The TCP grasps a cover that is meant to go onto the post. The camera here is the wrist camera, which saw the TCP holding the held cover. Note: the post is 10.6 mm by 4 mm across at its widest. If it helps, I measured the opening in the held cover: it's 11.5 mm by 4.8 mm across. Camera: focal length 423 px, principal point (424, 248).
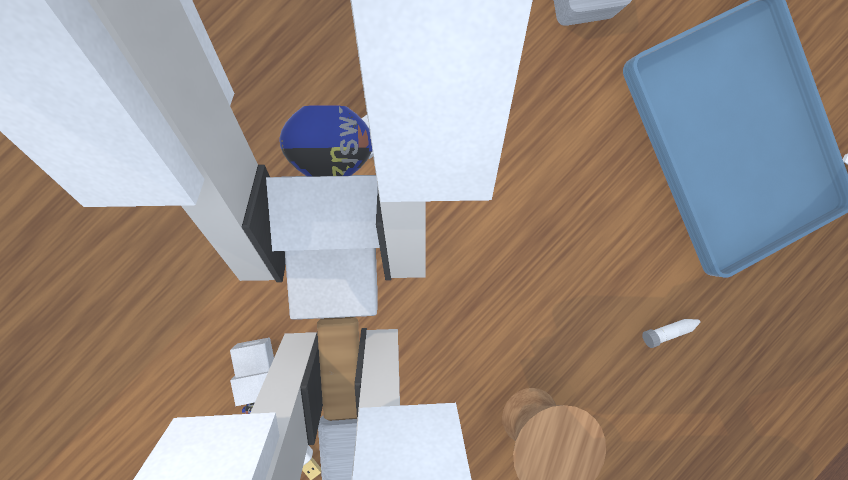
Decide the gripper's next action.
It's lined up and straight, so push it straight on.

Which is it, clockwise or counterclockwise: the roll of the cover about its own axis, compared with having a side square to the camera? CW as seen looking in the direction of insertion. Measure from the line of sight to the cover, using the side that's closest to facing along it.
Clockwise

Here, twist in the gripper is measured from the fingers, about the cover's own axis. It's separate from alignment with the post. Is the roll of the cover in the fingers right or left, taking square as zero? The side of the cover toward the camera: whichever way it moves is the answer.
Right
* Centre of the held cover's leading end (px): (336, 308)
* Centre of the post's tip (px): (337, 317)
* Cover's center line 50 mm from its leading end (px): (325, 107)
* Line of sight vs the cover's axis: 72°
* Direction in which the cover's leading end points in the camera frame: [0.02, 0.98, 0.18]
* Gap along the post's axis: 2.5 mm
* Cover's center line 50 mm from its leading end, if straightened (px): (323, 107)
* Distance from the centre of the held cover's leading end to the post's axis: 0.1 mm
